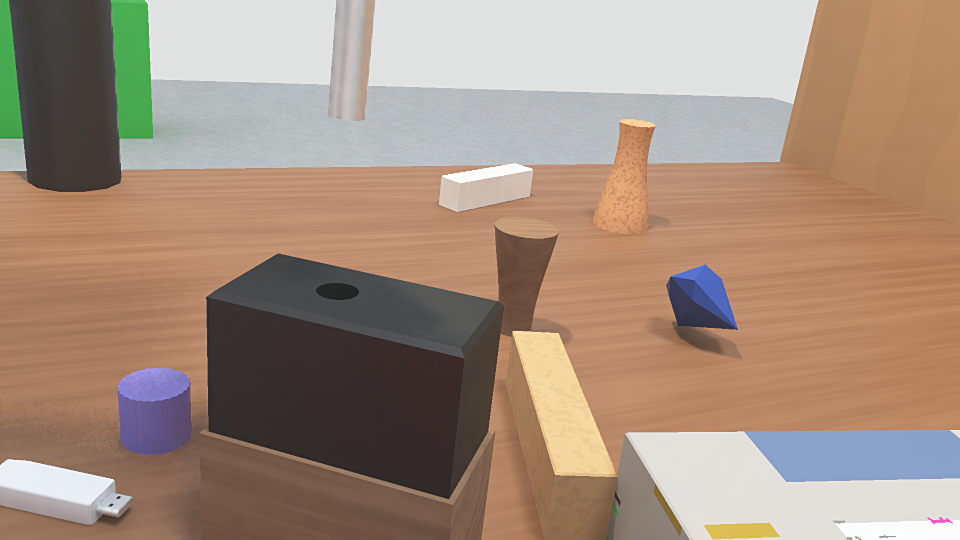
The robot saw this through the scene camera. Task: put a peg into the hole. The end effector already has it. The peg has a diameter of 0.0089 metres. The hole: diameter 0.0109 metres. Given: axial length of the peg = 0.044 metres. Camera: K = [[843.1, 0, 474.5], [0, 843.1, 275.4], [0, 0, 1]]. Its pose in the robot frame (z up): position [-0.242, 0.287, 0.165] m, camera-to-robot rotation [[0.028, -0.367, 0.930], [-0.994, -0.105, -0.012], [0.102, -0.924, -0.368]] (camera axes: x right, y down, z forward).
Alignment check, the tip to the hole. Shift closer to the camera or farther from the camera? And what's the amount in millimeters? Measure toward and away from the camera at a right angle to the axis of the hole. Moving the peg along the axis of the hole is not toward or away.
Closer, 3 mm
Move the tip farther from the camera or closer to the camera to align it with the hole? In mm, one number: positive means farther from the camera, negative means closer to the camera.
-3
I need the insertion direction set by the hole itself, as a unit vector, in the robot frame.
[0.00, 0.00, -1.00]
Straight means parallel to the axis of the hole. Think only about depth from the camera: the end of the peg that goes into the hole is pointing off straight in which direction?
Toward the camera
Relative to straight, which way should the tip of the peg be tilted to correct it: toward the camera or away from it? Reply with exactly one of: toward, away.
away
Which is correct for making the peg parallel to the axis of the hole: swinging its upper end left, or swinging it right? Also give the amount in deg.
Left, 2°
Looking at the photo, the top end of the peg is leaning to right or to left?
right
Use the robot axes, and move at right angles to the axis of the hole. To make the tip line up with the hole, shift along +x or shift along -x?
-x
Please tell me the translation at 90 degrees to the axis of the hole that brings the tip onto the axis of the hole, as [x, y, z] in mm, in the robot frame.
[-2.8, -0.2, 0.0]
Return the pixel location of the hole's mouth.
[337, 291]
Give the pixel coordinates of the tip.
[346, 117]
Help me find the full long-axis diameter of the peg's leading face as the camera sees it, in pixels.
38 px
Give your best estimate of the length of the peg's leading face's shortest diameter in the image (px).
6 px
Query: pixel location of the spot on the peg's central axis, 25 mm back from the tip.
[355, 8]
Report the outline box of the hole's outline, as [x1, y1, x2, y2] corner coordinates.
[315, 282, 359, 299]
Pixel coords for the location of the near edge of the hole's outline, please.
[337, 299]
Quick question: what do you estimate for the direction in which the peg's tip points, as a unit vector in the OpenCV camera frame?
[-0.13, 0.94, 0.31]
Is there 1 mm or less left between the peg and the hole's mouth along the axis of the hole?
No
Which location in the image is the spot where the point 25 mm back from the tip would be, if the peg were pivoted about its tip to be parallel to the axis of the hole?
[351, 8]
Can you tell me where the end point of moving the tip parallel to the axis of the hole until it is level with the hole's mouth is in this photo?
[338, 287]
